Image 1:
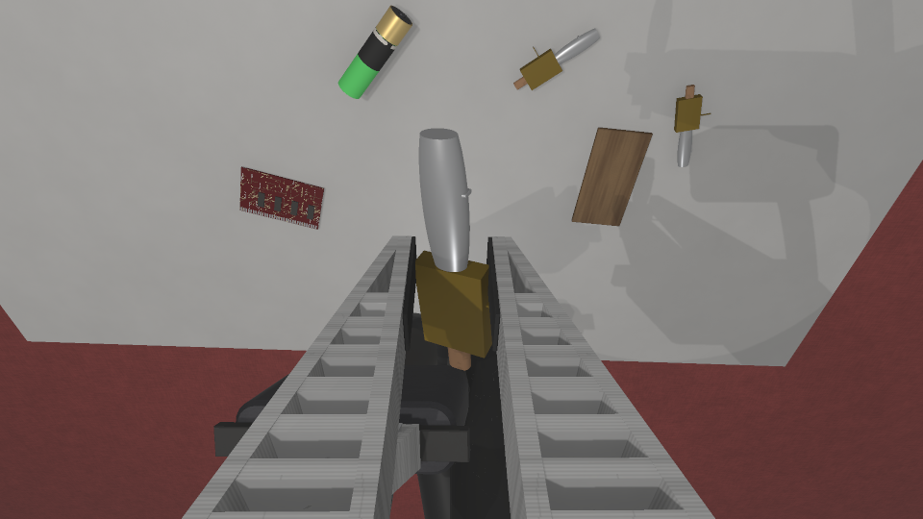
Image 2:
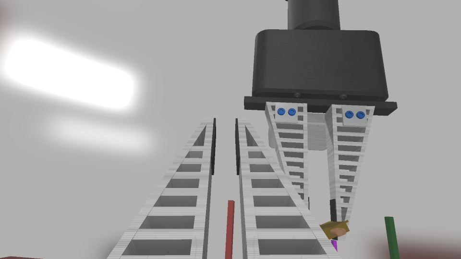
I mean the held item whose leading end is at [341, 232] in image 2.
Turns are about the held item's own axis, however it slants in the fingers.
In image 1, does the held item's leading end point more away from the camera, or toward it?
Away
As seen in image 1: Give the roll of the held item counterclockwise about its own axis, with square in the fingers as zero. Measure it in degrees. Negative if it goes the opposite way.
-25
